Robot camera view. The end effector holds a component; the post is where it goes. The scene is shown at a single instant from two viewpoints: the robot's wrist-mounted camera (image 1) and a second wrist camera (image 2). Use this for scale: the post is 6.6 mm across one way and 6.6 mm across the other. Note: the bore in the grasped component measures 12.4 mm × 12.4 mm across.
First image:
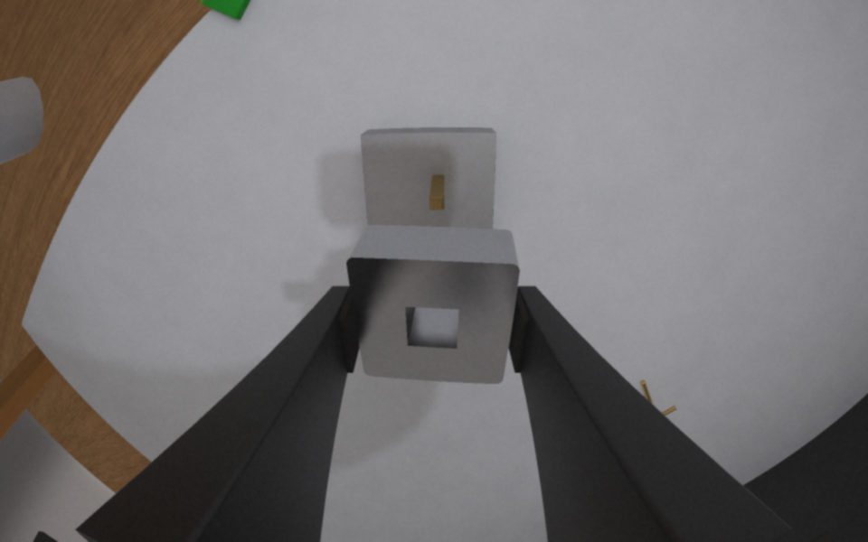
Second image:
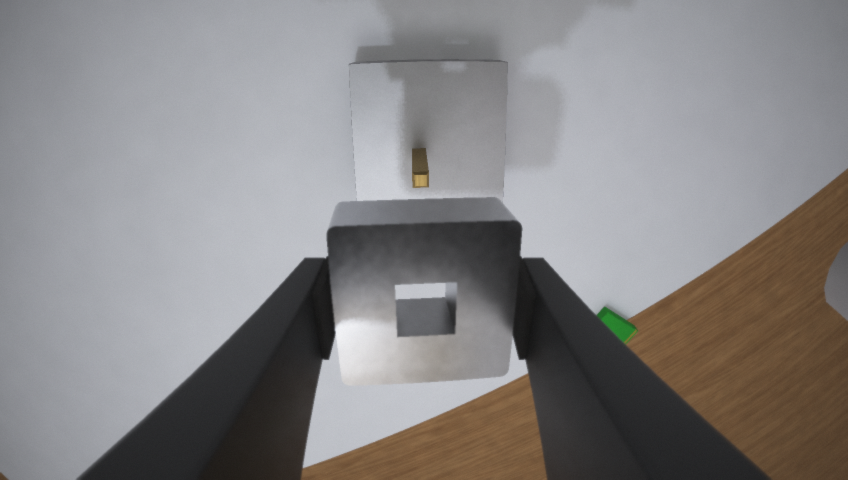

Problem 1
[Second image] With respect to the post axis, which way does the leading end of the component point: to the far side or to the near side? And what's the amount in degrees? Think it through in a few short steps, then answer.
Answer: Leading end at (419, 275)
10 mm back along its center line: (423, 295)
If it were straight, that would be at (420, 297)
The difference has a component of 2.5 px to the near side
At about 3.88 px/mm, that's 2.5 / 3.88 = 0.6 mm
Its back end leans asin(0.6 / 10) = 3° that way, so its leading end points to the far side
Answer: 3° to the far side
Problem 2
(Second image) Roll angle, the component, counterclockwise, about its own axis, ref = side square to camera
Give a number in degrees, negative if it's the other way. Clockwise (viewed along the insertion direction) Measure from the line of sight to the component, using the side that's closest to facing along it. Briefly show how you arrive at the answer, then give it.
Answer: Across its leading end, its midline runs from (340, 278) to (497, 271)
Square to the camera, that would run from (342, 289) to (497, 260)
So it's rolled about 9° clockwise
Answer: -9
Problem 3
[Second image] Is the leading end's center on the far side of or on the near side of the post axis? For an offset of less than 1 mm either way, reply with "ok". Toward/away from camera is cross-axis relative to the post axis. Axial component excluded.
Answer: ok
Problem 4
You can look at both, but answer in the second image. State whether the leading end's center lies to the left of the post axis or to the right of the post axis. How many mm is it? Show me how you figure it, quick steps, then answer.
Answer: Leading end at (419, 275), post at (420, 180)
Gap along the axis ≈ 74.2 mm
Pushed straight on, it lands at (416, 181)
Its miss has a component of 4.4 px left
Scale that way ≈ 2.58 px/mm
Offset = 4.4 / 2.58 = 1.7 mm
Answer: 1.7 mm left
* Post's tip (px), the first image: (436, 203)
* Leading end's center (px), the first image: (437, 288)
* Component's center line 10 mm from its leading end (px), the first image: (434, 311)
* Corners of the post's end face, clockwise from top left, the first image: (431, 198), (441, 198), (442, 208), (431, 208)
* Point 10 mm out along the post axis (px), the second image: (421, 188)
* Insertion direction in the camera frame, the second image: [-0.03, -0.42, 0.91]
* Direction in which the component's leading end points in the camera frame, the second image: [-0.09, -0.36, 0.93]
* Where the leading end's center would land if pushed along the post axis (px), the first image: (440, 203)
